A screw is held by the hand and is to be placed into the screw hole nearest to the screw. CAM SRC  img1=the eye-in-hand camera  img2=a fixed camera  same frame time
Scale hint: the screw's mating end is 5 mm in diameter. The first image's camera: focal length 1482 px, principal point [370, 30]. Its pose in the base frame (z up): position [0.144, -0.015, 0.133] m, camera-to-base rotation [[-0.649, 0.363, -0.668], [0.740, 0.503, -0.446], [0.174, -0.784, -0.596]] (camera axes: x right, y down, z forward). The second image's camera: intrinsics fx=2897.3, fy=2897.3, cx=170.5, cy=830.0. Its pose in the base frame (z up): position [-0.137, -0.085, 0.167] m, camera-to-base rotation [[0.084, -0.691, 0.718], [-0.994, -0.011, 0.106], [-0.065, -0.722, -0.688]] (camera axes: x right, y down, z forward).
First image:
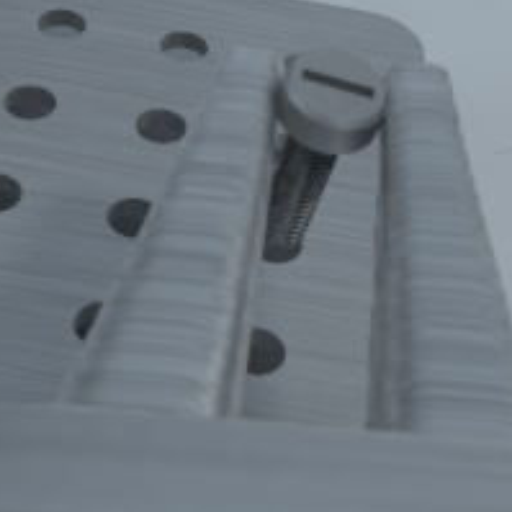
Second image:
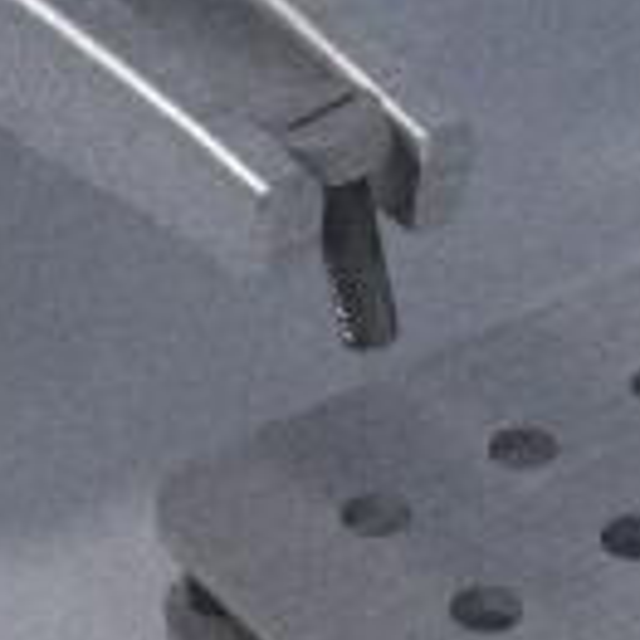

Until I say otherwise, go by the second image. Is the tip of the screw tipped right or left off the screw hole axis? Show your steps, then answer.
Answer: Tip at [371, 337]
20 mm back along its center line: [324, 119]
If it were straight, that would be at [366, 118]
The difference has a component of 42.3 px left
At about 13.06 px/mm, that's 42.3 / 13.06 = 3.2 mm
Its rear end leans asin(3.2 / 20) = 9° that way, so its tip points right
So: Right
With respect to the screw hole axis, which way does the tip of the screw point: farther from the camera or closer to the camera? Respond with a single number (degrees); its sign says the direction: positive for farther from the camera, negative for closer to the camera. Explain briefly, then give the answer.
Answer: If it were straight, the screw would be seen about 56° from end-on
It's seen about 58° from end-on
Its rear end leans 58 - 56 = 2° farther from the camera, so its tip points closer to the camera
So: -2
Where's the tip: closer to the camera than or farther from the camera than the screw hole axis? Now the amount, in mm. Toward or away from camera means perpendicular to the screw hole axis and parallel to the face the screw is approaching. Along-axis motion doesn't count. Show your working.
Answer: The second image: tip at [371, 337], screw hole at [375, 515]
The first image: tip at [280, 227], screw hole at [255, 351]
Let g be the gap along the axis, d the offset away from the second image's camera, and s the offset to the right in the second image
s ≈ 0.0 mm
In the second image it looks 14.4 mm out along the axis: 0.79 g + 0.61 d = 14.4
In the first image it looks 11.7 mm out along the axis: 0.65 g - 0.63 d + 0.42 s = 11.7
Solving: g = 18.1 mm, d = 0.1 mm
So: 0.1 mm farther
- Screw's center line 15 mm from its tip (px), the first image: [321, 126]
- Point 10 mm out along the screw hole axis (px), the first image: [268, 285]
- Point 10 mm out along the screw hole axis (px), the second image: [373, 419]
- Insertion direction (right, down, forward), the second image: [0.06, 0.72, 0.69]
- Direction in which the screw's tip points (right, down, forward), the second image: [0.22, 0.72, 0.65]
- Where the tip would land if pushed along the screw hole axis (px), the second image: [374, 514]
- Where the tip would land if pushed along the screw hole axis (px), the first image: [255, 351]
